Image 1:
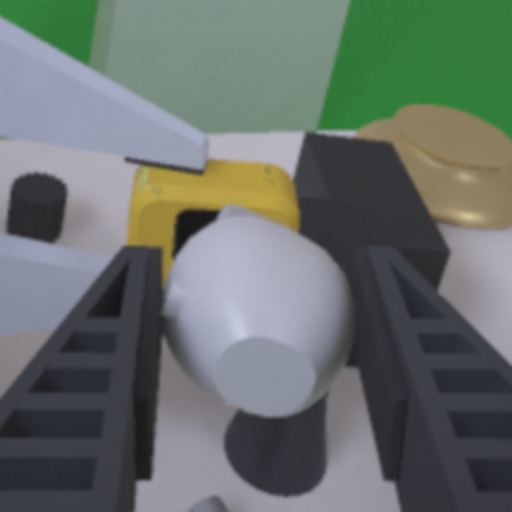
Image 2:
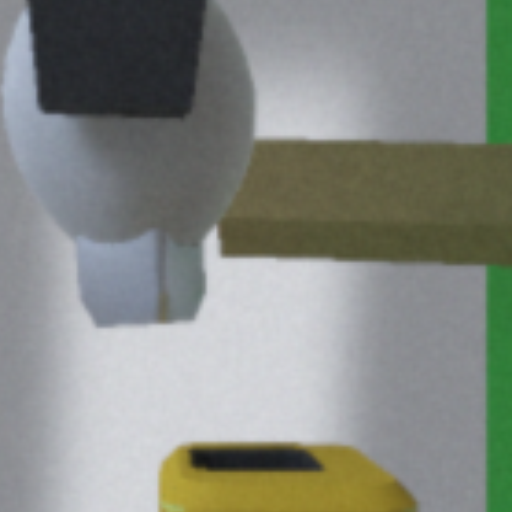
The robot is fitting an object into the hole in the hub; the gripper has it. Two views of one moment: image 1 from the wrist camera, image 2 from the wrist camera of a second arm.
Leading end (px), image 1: x=249, y=233
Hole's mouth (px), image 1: x=218, y=240
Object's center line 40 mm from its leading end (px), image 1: x=263, y=362
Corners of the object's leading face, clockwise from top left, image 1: x=230, y=202, x=287, y=226, x=267, y=263, x=211, y=239
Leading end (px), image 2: x=147, y=324
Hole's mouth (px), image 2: x=253, y=458
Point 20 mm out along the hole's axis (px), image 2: x=256, y=297
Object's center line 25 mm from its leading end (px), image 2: x=134, y=121
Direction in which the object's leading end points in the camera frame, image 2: [0.06, 0.99, 0.15]
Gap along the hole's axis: 16 mm
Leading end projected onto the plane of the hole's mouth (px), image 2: x=146, y=452
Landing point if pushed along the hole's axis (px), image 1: x=246, y=190
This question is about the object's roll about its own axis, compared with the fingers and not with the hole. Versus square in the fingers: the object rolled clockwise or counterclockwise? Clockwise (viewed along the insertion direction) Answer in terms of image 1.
Clockwise
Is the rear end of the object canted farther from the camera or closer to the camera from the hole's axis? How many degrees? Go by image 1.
Closer, 4 degrees
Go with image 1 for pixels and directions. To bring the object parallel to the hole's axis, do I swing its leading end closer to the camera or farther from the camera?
Closer
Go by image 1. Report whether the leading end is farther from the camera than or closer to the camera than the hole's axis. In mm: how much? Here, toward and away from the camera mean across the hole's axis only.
Closer, 13 mm
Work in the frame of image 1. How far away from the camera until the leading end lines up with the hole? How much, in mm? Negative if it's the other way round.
+13
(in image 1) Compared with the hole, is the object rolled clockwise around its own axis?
Yes
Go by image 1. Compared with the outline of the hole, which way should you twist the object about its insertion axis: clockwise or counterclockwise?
Twist it counterclockwise.
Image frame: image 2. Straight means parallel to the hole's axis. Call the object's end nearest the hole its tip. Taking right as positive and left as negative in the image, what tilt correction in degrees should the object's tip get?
-4°
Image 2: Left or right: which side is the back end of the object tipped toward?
Left
